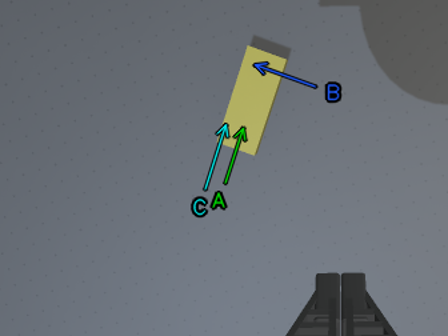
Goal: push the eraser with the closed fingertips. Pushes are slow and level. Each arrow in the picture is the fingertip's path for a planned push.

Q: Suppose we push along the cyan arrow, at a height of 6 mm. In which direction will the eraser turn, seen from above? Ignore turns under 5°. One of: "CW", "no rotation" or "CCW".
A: CW
